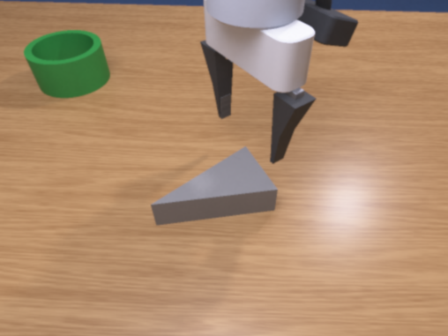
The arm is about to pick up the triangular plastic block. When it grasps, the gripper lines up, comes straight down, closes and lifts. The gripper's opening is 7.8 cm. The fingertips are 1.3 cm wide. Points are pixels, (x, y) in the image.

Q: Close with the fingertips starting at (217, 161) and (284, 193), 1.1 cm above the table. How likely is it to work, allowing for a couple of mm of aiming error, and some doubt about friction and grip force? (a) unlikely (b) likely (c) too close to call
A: c
